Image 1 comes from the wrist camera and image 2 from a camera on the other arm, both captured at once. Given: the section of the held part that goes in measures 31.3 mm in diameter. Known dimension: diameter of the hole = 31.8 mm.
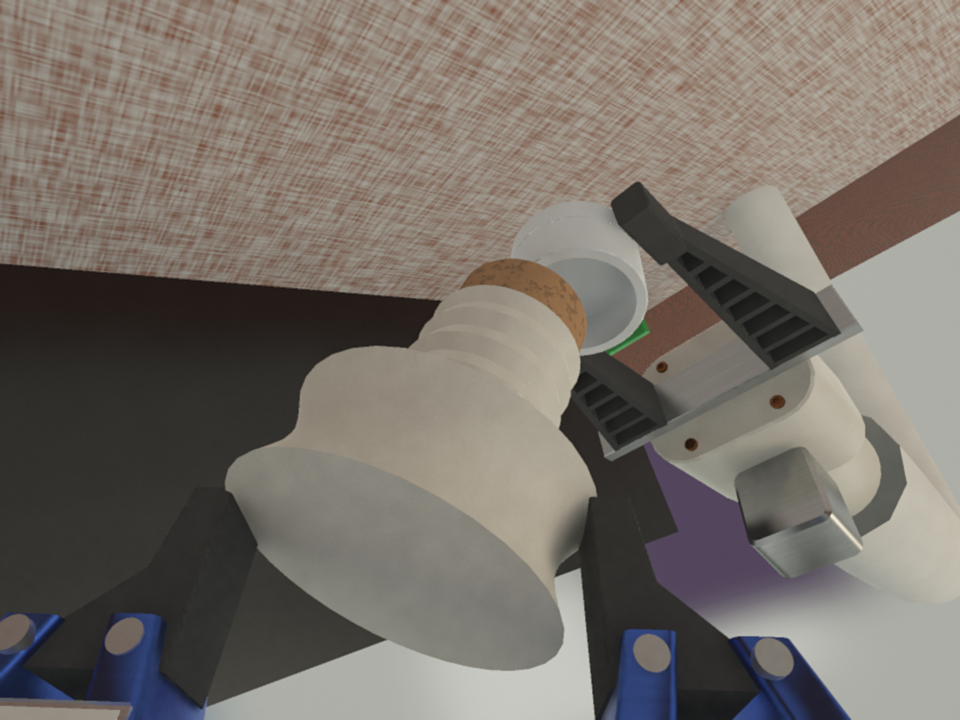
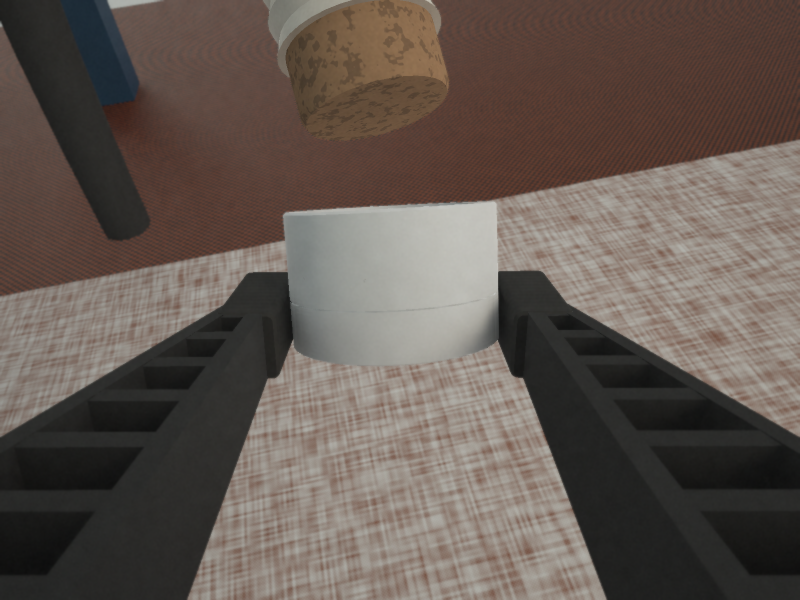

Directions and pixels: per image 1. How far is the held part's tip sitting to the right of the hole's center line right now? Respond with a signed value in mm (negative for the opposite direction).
-14

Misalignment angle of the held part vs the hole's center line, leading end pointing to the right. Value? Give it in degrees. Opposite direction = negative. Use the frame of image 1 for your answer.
17

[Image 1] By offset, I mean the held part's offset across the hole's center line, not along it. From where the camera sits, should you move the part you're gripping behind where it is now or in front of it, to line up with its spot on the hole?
Behind

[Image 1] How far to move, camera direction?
14 mm away from the camera.

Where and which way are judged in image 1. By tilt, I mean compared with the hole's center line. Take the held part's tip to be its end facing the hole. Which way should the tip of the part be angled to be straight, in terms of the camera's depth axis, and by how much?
Toward the camera, 2°
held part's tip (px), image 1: (523, 312)
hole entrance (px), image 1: (577, 306)
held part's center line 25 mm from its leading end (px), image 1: (485, 383)
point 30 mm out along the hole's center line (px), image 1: (582, 385)
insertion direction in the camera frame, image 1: [0.07, -0.69, 0.72]
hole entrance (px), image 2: (389, 207)
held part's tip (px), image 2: (377, 111)
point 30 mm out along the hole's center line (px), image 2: (380, 28)
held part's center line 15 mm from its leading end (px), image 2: (359, 42)
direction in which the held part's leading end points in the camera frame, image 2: [0.25, 0.97, -0.04]
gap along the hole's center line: 19 mm
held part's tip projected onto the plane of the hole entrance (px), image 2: (382, 206)
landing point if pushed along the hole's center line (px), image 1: (524, 266)
